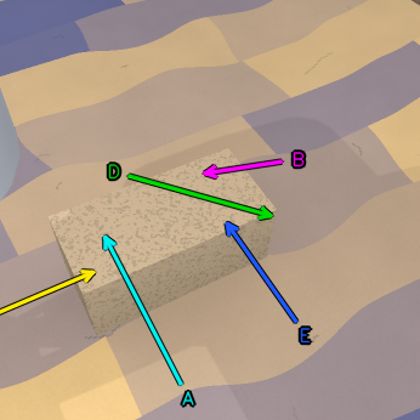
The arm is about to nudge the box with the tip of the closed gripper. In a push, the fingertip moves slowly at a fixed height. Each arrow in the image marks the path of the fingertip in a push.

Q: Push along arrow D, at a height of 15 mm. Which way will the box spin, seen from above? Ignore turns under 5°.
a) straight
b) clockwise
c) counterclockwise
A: b
